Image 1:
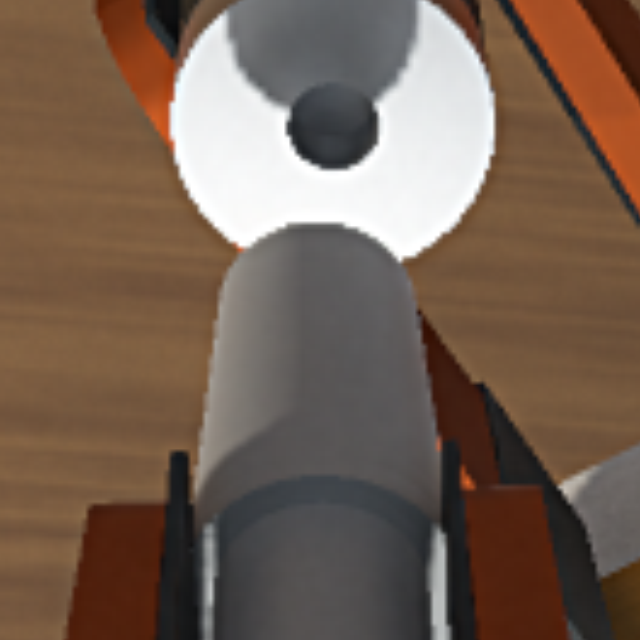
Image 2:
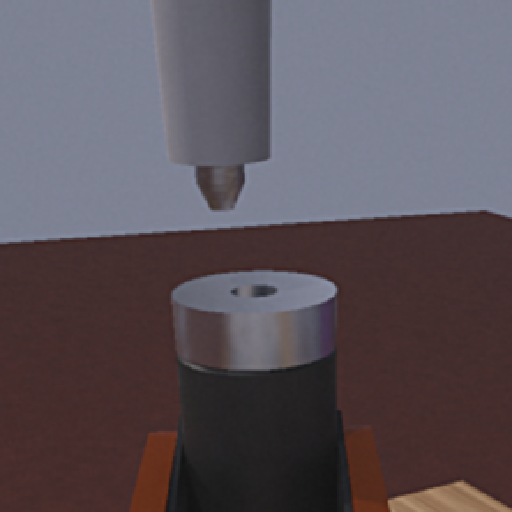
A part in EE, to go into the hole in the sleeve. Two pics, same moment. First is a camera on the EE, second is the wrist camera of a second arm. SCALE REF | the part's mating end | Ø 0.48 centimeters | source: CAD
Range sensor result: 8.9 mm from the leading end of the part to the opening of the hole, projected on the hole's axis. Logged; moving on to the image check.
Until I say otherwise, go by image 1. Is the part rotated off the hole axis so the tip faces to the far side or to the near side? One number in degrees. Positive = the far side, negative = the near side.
0.0

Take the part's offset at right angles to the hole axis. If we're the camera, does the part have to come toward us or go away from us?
toward us

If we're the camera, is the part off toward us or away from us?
away from us

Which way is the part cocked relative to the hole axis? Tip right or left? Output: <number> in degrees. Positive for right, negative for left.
0.0
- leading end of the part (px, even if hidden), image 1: (317, 267)
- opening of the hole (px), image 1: (333, 127)
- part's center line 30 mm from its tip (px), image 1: (321, 582)
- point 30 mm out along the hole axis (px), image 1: (341, 402)
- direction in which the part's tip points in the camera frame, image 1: [-0.04, -0.57, 0.82]
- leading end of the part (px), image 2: (222, 209)
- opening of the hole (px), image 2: (254, 290)
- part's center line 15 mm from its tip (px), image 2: (213, 40)
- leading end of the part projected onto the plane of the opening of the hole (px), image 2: (226, 298)
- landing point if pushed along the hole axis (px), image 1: (316, 194)

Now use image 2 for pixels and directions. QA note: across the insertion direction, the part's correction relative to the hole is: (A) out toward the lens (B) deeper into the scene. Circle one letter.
B

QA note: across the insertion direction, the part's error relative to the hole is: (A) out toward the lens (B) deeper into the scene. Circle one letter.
A
